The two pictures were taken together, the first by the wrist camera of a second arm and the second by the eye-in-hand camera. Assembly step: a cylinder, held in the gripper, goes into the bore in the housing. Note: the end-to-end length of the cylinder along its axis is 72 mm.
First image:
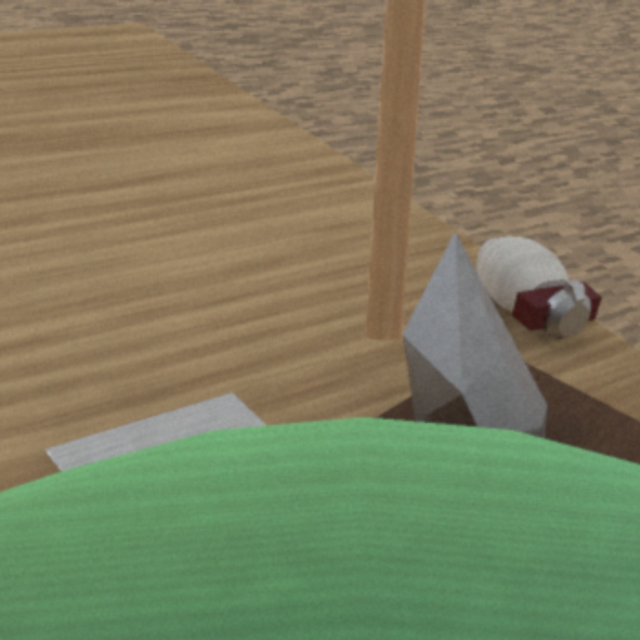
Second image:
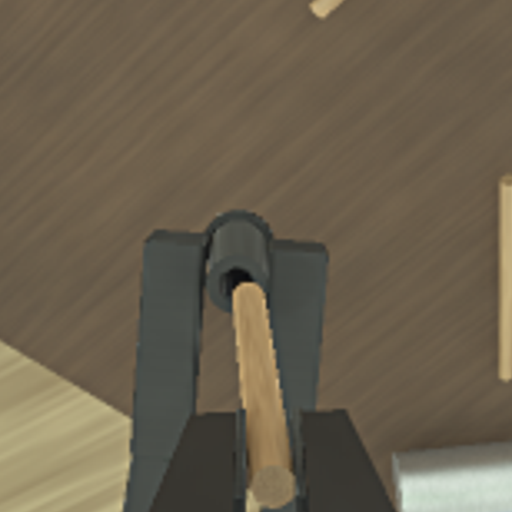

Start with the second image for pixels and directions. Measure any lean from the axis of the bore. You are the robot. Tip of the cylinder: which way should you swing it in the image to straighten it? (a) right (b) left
a
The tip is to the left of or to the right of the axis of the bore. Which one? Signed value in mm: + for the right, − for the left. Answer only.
2
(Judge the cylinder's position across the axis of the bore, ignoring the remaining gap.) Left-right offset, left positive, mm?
-2 mm
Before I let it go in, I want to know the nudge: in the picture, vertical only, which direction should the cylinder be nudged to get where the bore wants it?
Down
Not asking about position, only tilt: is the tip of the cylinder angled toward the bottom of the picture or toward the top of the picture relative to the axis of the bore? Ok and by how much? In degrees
0°
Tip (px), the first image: (383, 338)
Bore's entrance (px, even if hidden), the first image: (367, 497)
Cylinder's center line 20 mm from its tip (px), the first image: (394, 175)
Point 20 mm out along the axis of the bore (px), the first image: (371, 343)
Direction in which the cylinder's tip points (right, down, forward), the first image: [-0.06, 0.96, 0.26]
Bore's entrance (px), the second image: (236, 284)
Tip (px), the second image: (248, 297)
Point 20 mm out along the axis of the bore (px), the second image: (235, 320)
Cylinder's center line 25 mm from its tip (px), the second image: (255, 349)
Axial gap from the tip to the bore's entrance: 20 mm
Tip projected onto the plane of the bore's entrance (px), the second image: (248, 262)
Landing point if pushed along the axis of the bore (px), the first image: (379, 490)
